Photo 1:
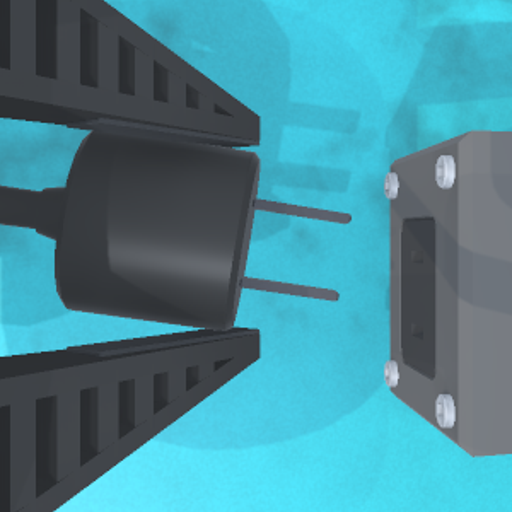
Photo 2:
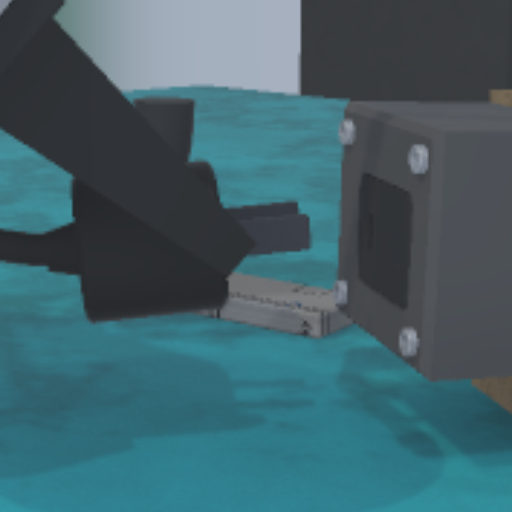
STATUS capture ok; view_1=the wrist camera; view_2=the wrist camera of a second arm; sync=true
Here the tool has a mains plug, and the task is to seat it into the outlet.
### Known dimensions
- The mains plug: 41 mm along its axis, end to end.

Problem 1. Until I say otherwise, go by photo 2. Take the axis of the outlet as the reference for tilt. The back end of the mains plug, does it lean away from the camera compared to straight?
Yes
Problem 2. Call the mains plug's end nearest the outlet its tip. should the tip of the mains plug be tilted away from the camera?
yes
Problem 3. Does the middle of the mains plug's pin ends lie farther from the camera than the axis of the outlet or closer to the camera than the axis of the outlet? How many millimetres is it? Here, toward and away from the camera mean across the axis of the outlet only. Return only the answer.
Farther, 6 mm
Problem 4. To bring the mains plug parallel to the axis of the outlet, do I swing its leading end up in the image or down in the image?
Down
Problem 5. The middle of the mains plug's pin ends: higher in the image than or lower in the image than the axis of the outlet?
Higher
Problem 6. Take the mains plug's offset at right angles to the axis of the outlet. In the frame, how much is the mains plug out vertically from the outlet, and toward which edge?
3 mm, toward the top edge
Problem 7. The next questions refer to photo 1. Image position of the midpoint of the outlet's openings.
(416, 294)
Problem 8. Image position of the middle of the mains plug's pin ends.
(343, 257)
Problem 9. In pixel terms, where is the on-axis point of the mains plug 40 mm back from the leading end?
(91, 218)
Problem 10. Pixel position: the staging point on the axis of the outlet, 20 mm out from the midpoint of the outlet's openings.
(300, 296)
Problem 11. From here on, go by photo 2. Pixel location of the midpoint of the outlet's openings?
(382, 239)
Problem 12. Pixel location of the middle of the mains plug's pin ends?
(304, 224)
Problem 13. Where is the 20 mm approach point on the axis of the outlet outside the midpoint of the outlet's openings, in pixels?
(277, 242)
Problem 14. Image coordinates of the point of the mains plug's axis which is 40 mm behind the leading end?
(86, 247)
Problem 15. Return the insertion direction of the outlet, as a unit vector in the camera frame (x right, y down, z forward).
[0.98, -0.05, 0.18]
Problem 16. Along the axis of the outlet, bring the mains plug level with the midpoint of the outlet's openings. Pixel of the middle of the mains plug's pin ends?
(370, 222)
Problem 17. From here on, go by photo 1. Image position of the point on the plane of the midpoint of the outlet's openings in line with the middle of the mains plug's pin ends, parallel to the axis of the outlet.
(419, 257)
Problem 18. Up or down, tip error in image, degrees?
Down 9°
